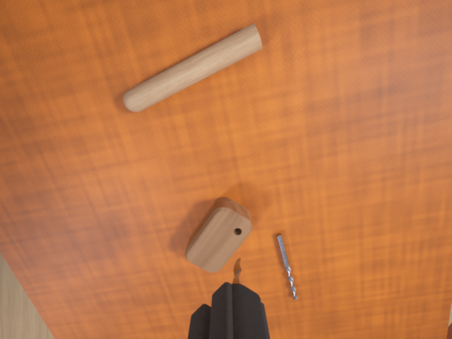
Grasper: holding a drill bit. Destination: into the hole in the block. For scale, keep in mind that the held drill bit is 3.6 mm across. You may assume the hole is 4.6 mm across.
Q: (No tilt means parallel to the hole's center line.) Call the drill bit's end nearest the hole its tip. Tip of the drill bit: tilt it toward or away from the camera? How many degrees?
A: Toward, 4°
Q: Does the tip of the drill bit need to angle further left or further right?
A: Further left
